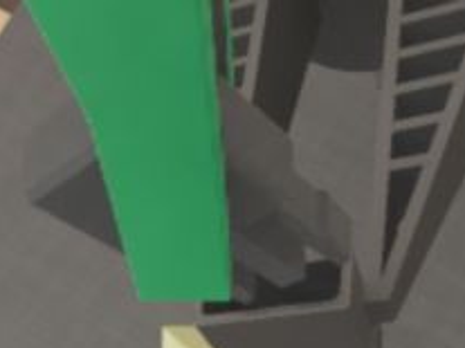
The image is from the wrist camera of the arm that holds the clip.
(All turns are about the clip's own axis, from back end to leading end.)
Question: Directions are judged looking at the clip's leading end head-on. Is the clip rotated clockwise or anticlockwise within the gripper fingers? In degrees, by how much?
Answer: Anticlockwise, 10°
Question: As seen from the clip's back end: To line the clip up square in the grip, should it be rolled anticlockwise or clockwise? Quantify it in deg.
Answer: Anticlockwise, 10°
